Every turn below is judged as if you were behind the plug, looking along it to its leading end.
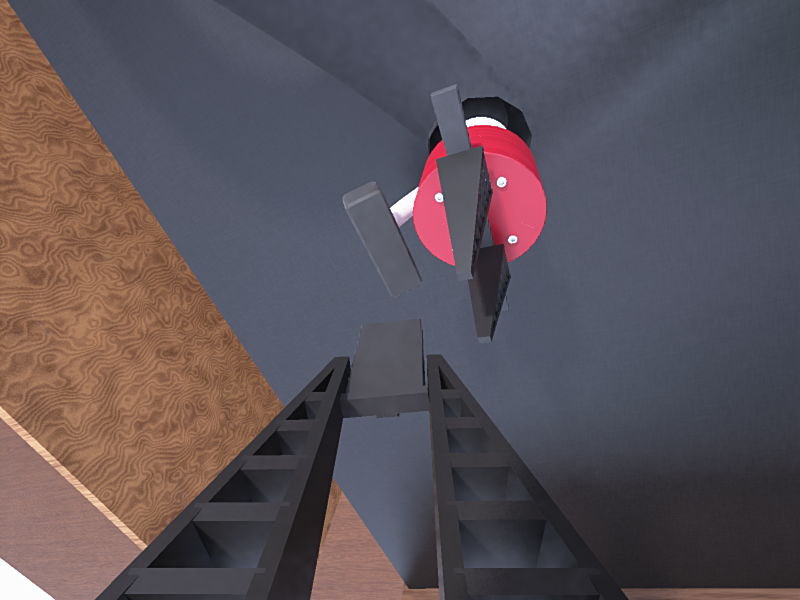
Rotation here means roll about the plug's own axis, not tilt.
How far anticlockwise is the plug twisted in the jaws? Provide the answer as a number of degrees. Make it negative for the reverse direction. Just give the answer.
+6
